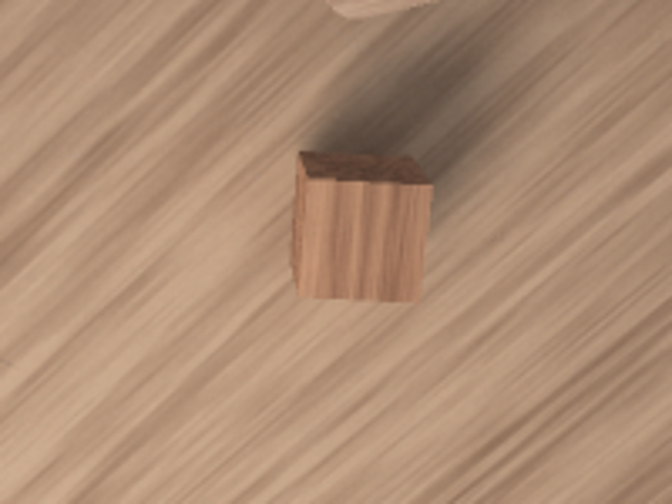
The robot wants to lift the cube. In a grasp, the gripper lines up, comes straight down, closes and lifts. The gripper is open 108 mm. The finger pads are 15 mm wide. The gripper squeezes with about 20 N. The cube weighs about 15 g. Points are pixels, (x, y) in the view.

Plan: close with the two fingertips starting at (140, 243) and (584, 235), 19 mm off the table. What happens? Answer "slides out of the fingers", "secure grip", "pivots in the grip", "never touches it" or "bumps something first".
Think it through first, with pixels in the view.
Way in: clear.
The fingers overlap it by 10 mm from their tips.
Width at the pads: 29 mm
Once gripped, the pads press on it head-on.
Weight: about 15 g
Center of mass: (357, 225), 2 mm horizontally from the middle of where it's gripped
The pads can hold that.
Answer: secure grip
